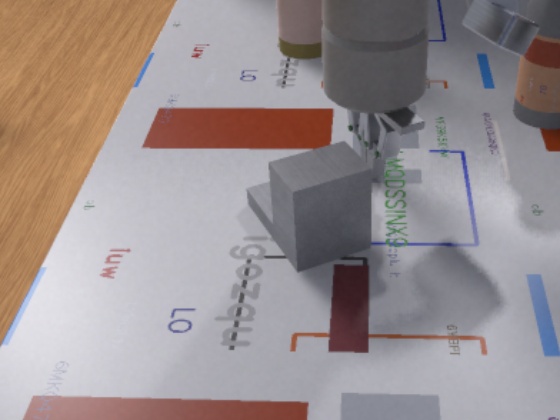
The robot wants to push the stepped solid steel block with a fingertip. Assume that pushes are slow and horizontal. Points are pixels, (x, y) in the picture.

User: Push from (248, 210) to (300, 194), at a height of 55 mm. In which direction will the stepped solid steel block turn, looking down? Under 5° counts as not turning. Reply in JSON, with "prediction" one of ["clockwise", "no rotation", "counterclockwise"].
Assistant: {"prediction": "counterclockwise"}
